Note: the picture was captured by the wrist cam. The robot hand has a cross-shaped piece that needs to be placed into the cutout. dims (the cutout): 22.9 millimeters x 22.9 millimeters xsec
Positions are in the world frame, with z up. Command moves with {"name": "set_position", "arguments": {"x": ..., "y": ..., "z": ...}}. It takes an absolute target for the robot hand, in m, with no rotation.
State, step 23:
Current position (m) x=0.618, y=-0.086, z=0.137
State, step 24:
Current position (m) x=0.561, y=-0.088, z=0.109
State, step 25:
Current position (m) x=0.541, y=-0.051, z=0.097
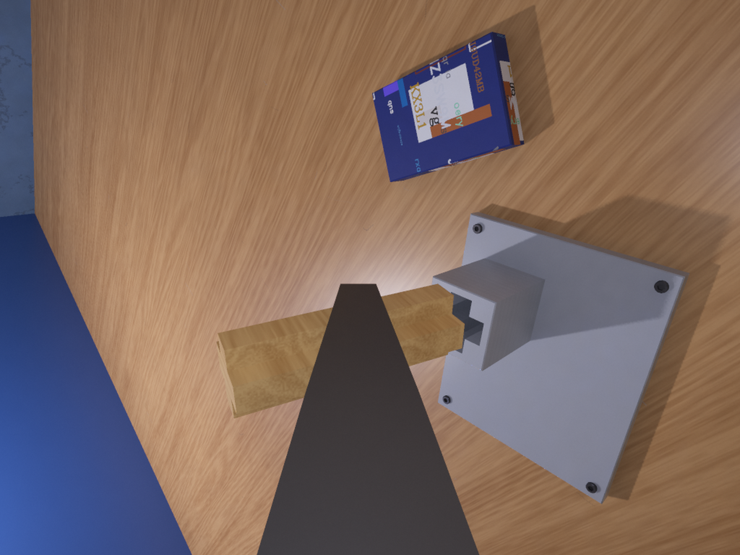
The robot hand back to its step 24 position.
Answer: {"name": "set_position", "arguments": {"x": 0.561, "y": -0.088, "z": 0.109}}
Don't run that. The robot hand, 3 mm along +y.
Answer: {"name": "set_position", "arguments": {"x": 0.541, "y": -0.048, "z": 0.097}}
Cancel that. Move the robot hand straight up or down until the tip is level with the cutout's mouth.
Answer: {"name": "set_position", "arguments": {"x": 0.541, "y": -0.051, "z": 0.071}}
